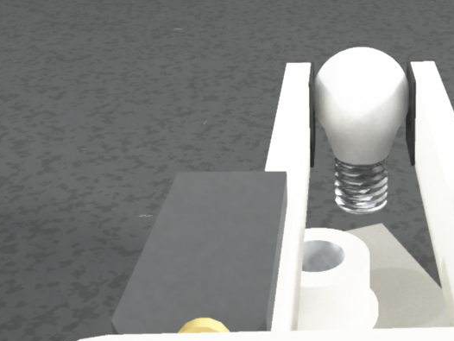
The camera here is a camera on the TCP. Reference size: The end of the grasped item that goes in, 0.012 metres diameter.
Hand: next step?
Shift the grasped item 10 mm left and 4 mm towards the camera. Then slide it straight in.
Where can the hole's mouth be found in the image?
(315, 255)
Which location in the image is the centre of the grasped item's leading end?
(361, 202)
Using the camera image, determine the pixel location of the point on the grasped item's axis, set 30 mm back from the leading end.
(361, 75)
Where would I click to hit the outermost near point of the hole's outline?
(314, 272)
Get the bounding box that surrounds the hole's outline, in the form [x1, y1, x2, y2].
[285, 240, 345, 272]
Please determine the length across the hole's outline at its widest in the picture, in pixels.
60 px
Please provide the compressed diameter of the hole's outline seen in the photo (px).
32 px
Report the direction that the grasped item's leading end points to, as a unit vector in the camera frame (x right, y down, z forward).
[0.00, 0.96, 0.27]
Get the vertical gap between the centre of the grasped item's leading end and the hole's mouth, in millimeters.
11 mm
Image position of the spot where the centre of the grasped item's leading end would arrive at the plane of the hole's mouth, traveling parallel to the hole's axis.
(361, 244)
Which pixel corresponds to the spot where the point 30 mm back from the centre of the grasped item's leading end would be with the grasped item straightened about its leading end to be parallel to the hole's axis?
(361, 75)
